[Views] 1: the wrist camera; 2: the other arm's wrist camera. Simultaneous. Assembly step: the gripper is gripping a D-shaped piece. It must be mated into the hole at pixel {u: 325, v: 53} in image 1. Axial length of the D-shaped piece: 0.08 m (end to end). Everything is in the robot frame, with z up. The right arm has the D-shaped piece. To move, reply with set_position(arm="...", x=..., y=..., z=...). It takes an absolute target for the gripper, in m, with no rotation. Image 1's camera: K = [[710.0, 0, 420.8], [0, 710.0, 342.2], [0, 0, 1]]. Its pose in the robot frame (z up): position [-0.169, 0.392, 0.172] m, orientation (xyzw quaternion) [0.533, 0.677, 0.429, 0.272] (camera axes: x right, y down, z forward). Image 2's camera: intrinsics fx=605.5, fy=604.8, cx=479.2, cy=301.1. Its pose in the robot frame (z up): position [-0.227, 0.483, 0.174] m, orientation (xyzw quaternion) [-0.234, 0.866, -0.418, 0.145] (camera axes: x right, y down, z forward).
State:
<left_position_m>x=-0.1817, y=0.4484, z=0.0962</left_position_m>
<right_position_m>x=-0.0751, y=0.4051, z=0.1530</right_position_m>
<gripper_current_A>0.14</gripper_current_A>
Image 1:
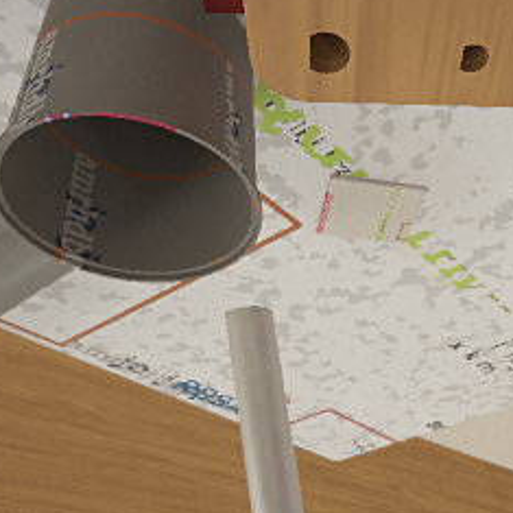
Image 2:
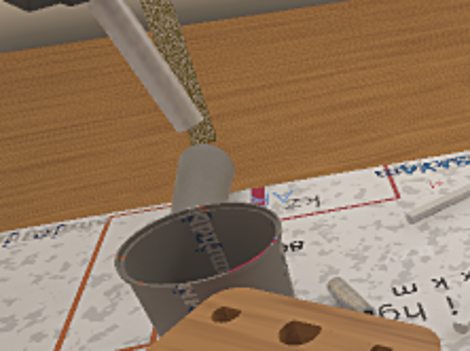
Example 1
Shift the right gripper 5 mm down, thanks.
set_position(arm="right", x=-0.0751, y=0.4051, z=0.1480)

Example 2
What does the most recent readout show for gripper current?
0.14 A

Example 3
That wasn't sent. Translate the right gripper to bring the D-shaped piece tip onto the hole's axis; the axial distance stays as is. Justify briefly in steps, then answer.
Now at x=-0.0751, y=0.4051, z=0.1530
Move by x=-0.0033, y=0.0116, z=0.0000
x: -0.0751 - 0.0033 = -0.0784
y: 0.4051 + 0.0116 = 0.4167
z: 0.1530 + 0.0000 = 0.1530
=> set_position(arm="right", x=-0.0784, y=0.4167, z=0.1530)
